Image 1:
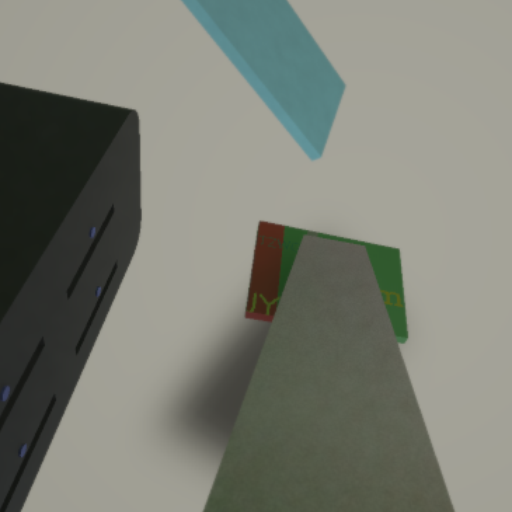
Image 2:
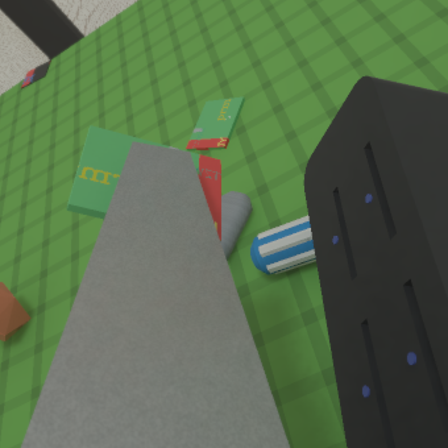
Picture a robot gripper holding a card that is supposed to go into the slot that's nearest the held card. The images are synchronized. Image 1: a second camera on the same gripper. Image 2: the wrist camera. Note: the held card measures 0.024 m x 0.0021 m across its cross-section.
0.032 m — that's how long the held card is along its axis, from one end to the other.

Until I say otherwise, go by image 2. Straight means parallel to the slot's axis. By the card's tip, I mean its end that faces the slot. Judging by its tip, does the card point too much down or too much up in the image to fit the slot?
down
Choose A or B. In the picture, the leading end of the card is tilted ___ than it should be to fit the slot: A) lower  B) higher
A
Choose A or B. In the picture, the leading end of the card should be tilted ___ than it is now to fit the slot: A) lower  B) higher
B
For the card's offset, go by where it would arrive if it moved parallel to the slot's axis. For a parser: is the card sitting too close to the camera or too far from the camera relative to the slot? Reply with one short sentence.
It is too far from the camera.
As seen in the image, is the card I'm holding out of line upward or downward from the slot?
upward
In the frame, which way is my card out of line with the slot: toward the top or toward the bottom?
top
